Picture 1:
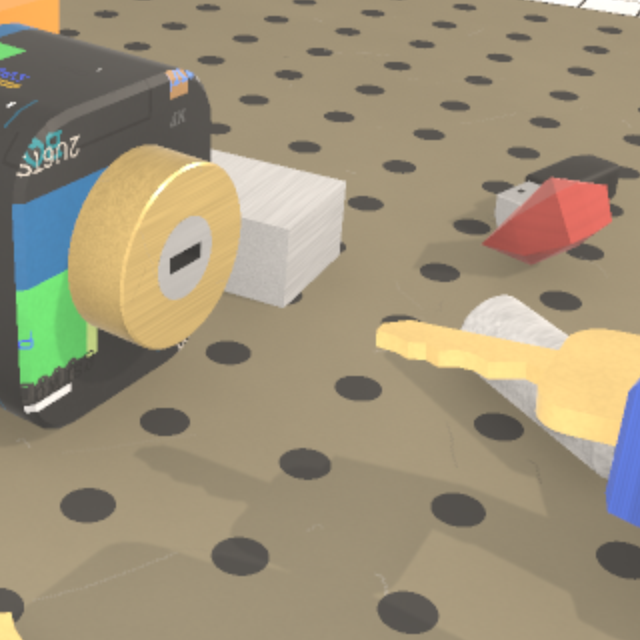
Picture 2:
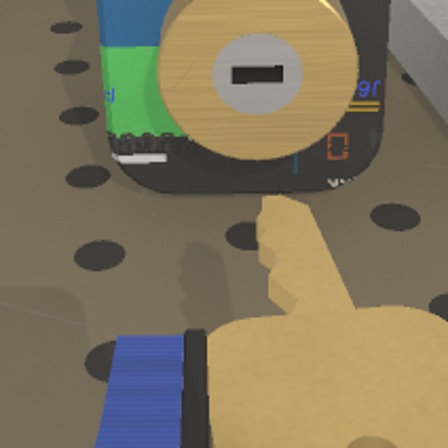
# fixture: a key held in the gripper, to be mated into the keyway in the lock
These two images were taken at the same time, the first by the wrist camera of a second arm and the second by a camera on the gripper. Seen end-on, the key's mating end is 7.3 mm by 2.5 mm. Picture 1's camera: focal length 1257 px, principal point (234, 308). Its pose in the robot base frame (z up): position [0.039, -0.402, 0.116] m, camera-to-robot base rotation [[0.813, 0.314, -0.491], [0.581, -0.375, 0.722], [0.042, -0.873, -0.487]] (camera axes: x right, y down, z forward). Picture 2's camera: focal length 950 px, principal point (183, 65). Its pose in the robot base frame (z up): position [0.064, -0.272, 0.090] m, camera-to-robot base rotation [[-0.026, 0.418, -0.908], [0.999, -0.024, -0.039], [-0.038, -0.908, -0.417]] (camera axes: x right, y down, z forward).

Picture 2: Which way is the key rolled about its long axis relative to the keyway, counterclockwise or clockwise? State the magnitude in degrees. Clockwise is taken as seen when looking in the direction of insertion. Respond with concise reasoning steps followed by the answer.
Across its tip, its midline runs from (261, 206) to (280, 204)
Matched to the keyway, that would run from (261, 206) to (280, 204)
So it's rolled about 0°
So: 0°

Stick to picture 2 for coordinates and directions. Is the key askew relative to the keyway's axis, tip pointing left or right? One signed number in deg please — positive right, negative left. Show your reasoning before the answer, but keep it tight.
Tip at (271, 205)
30 mm back along its center line: (333, 369)
If it were straight, that would be at (291, 396)
The difference has a component of 44.3 px right
At about 11.72 px/mm, that's 44.3 / 11.72 = 3.8 mm
Its back end leans asin(3.8 / 30) = 7° that way, so its tip points left
So: -7

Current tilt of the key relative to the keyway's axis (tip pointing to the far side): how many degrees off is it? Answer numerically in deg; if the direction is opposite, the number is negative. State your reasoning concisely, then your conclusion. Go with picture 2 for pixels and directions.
Tip at (271, 205)
30 mm back along its center line: (333, 369)
If it were straight, that would be at (291, 396)
The difference has a component of 21.0 px to the near side
At about 8.9 px/mm, that's 21.0 / 8.9 = 2.4 mm
Its back end leans asin(2.4 / 30) = 5° that way, so its tip points to the far side
So: +5

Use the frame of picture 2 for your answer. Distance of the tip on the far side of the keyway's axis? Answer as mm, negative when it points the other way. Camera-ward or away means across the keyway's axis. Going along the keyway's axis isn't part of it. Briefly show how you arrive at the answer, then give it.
Picture 2: tip at (271, 205), keyway at (257, 74)
Picture 1: tip at (379, 334), keyway at (185, 257)
Let g be the gap along the axis, d the offset away from picture 2's camera, and s the offset to the right in picture 2
s ≈ 0.0 mm
In picture 2 it looks 15.2 mm out along the axis: 0.43 g + 0.9 d = 15.2
In picture 1 it looks 28.7 mm out along the axis: 0.85 g + 0.33 d + 0.42 s = 28.7
Solving: g = 33.4 mm, d = 0.9 mm
So: +0.9
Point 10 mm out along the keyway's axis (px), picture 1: (239, 278)
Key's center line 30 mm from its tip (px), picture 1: (598, 381)
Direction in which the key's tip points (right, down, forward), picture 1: [-0.88, -0.19, 0.44]
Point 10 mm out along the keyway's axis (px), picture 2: (260, 105)
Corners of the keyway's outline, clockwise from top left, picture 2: (231, 66), (283, 65), (283, 82), (231, 83)
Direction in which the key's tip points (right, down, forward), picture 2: [-0.09, -0.33, 0.94]
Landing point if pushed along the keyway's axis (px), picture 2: (258, 79)
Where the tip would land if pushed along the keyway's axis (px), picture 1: (185, 262)
